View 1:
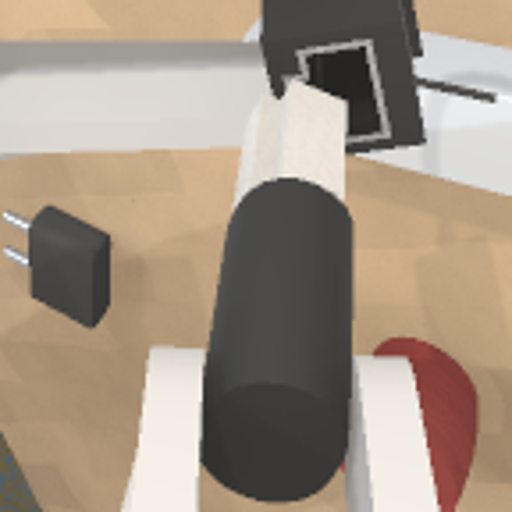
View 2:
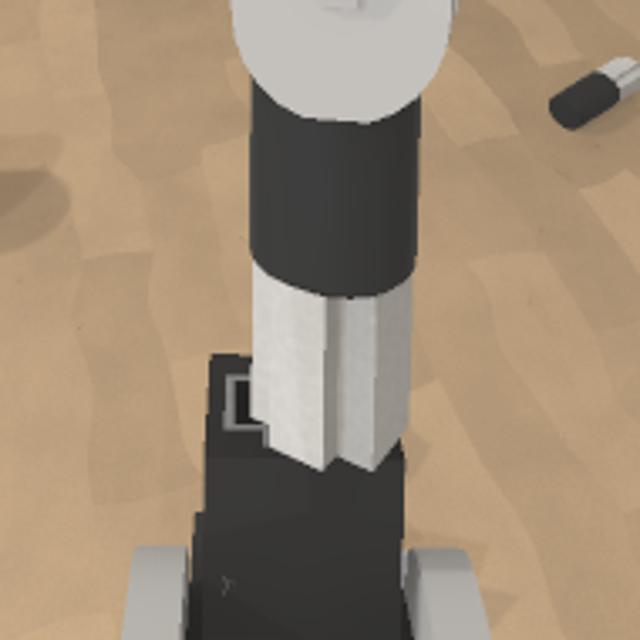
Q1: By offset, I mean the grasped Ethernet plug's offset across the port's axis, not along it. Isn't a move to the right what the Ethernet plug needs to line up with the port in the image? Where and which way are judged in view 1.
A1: Yes

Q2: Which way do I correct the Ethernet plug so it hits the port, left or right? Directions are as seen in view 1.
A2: right

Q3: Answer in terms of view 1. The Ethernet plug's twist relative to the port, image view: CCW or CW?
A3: CW

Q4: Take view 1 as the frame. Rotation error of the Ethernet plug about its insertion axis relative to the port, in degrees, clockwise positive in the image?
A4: +35

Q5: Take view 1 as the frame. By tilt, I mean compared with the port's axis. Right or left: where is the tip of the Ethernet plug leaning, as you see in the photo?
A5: right

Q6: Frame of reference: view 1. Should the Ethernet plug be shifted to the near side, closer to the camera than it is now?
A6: Yes

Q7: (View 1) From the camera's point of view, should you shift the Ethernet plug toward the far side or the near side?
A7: The near side
